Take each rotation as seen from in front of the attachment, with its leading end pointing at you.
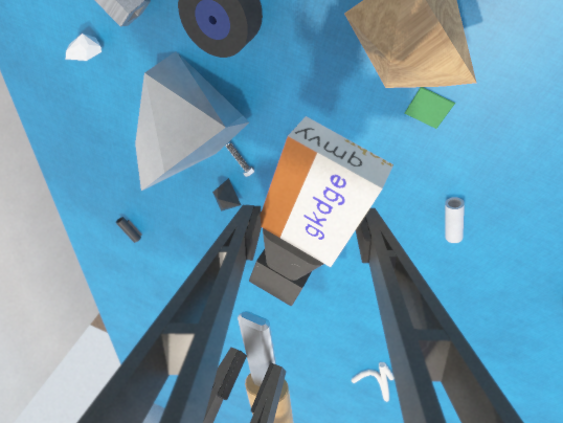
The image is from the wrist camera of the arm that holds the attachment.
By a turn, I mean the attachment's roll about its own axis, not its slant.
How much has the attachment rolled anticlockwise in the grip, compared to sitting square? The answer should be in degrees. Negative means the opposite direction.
23
